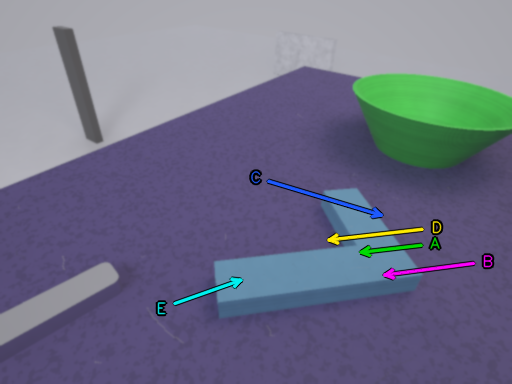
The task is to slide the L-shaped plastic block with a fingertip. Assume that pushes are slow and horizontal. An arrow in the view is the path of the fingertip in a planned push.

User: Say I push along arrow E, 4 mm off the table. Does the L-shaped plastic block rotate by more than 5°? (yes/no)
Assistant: no
